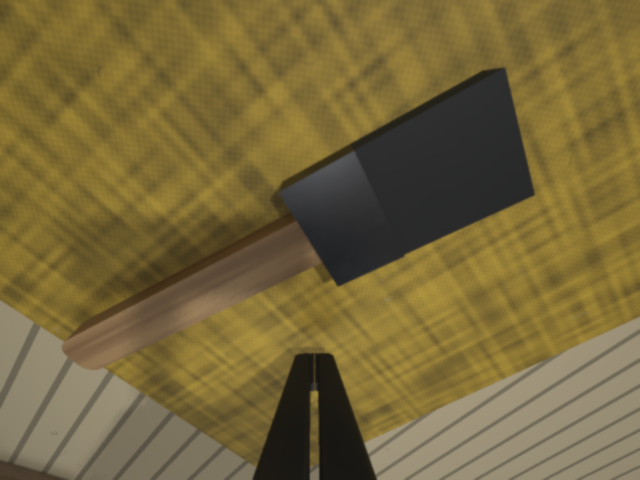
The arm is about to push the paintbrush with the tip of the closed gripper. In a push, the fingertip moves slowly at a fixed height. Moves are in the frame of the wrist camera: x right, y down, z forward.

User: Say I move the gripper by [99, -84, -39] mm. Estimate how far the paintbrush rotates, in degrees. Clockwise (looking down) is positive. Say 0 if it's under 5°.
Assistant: 0
